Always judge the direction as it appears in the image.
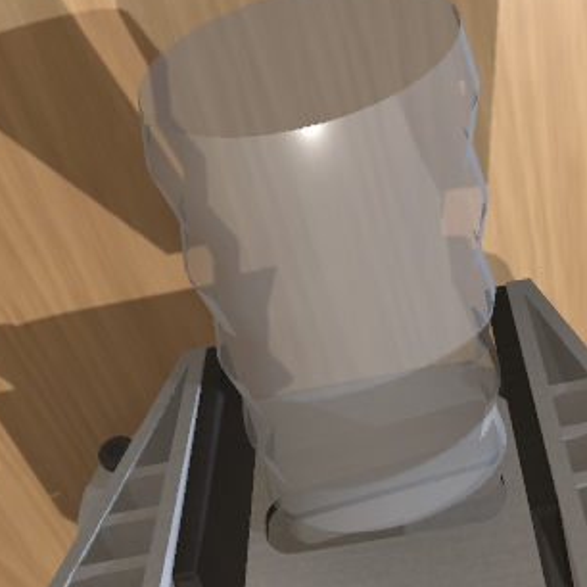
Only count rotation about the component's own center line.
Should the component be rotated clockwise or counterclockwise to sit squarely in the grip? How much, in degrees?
8° clockwise
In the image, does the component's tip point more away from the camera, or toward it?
away
